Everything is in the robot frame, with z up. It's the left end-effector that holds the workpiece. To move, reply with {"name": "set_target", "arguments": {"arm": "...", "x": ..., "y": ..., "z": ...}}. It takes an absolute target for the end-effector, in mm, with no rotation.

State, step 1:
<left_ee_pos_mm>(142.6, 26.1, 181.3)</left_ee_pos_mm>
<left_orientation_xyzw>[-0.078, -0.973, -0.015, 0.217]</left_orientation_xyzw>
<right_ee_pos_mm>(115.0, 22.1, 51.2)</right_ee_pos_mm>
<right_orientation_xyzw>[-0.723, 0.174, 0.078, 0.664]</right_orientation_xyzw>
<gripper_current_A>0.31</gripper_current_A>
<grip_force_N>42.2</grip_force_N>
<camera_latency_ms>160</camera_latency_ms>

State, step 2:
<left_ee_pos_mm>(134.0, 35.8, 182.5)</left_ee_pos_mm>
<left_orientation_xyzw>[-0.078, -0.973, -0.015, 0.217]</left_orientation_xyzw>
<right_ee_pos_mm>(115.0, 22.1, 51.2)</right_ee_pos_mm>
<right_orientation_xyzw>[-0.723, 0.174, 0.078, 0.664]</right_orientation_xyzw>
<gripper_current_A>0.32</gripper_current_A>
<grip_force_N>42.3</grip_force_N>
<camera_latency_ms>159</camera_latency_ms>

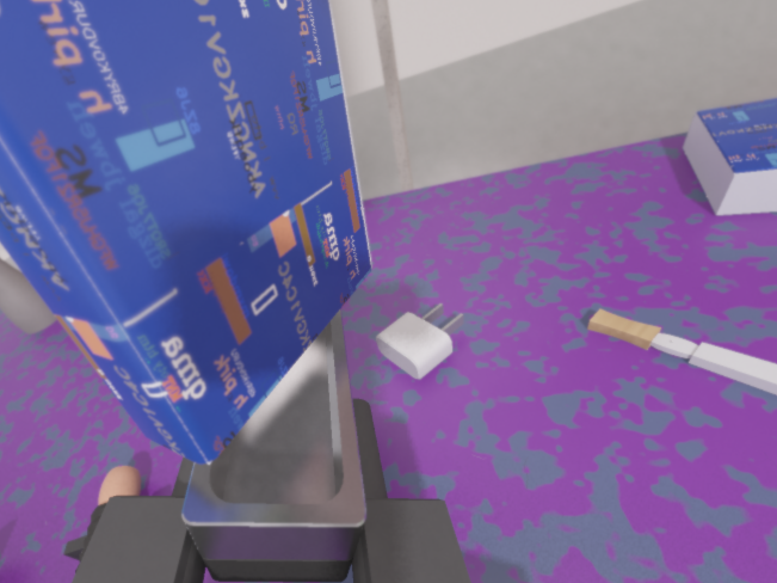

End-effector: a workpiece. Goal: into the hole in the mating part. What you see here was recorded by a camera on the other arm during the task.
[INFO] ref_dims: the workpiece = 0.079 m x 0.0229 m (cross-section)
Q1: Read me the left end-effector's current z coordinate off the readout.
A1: 182.5
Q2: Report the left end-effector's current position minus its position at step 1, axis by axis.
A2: (-8.6, 9.7, 1.2)
